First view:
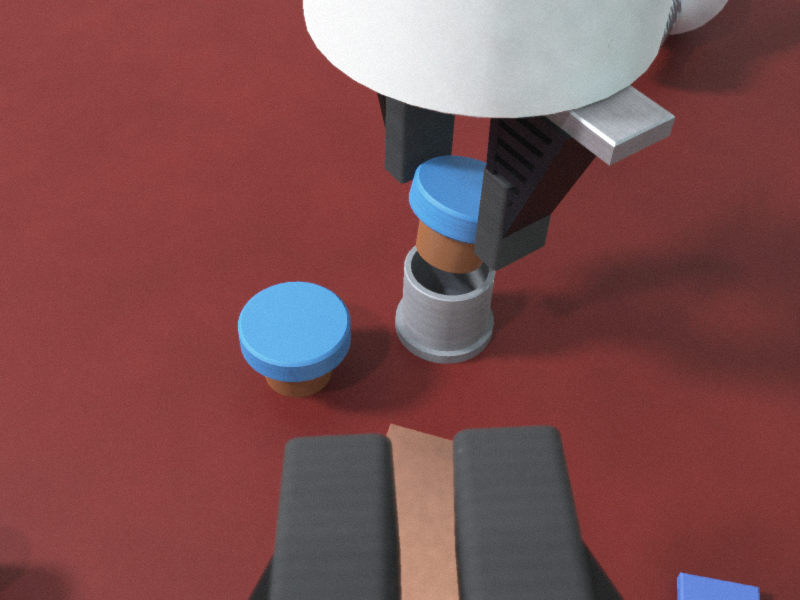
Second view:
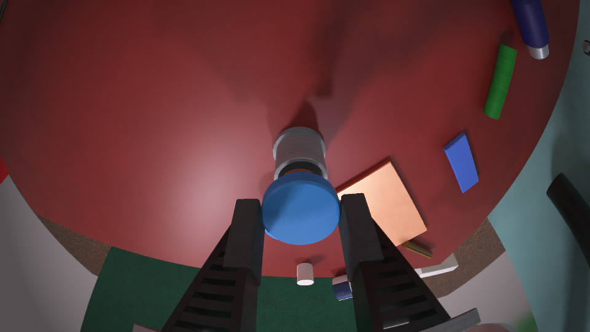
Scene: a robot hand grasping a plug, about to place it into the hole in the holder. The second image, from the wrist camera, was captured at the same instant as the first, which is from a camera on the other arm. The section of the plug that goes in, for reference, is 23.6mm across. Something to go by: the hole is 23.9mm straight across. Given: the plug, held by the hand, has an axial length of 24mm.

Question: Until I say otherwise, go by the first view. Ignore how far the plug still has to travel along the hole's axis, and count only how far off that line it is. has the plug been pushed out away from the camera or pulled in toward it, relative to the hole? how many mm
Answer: pushed out away from the camera, 0.8 mm
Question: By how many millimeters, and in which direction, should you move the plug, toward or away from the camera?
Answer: 0.8 mm toward the camera
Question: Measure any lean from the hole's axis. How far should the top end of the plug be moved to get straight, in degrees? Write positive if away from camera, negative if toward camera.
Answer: -9.1°
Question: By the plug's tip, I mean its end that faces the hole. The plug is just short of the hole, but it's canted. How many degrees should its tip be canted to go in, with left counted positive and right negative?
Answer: -10.6°
